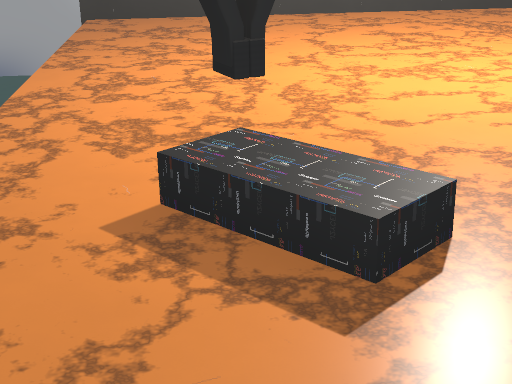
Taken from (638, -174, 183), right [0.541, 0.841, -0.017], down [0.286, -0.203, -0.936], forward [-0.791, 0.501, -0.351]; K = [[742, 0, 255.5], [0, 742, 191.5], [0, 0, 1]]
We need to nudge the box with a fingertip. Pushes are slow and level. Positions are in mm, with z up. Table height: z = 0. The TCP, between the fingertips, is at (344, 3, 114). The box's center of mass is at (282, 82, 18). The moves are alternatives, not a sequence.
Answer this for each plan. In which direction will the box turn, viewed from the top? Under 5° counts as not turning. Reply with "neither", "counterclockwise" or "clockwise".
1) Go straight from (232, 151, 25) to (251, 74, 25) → counterclockwise
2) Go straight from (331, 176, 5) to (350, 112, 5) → clockwise
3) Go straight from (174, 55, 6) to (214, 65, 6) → neither
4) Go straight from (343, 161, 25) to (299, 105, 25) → clockwise
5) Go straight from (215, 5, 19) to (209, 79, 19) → clockwise
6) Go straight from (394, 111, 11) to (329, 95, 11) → neither
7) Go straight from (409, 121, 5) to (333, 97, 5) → neither
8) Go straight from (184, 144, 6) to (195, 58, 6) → counterclockwise
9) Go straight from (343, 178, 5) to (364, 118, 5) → clockwise
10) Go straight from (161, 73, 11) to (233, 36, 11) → counterclockwise
